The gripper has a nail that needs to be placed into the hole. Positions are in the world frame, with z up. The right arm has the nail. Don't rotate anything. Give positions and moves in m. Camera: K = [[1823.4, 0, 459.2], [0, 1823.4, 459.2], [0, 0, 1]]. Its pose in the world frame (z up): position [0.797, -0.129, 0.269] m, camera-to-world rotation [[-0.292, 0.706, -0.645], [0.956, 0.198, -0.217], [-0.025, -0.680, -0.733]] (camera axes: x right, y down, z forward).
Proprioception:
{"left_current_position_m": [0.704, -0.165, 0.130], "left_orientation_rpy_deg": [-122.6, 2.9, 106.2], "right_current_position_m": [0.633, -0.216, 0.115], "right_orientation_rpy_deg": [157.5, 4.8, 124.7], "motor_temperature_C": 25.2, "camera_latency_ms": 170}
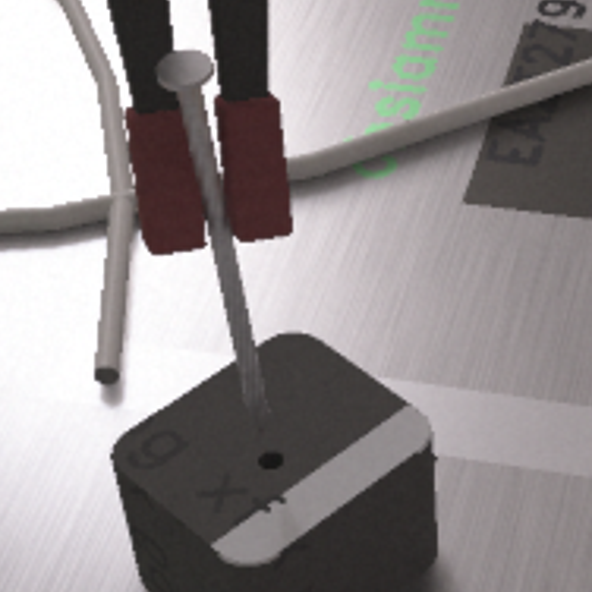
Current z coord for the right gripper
0.115
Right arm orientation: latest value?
[157.5, 4.8, 124.7]
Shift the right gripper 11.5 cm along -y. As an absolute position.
[0.633, -0.331, 0.115]
